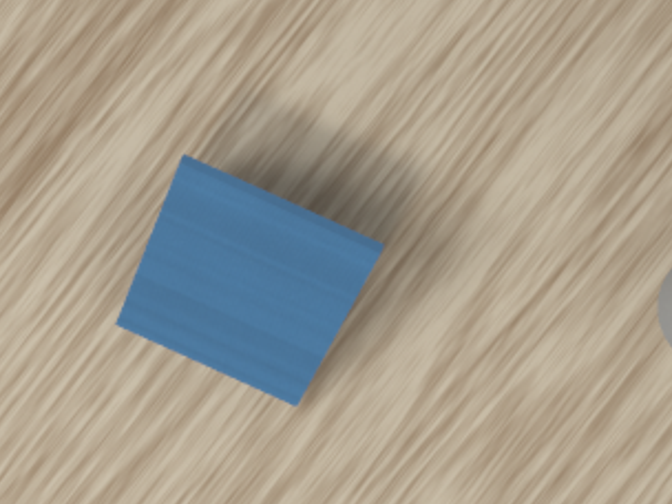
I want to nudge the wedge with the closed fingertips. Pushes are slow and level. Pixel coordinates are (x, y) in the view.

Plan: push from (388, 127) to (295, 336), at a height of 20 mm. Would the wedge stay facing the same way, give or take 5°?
No
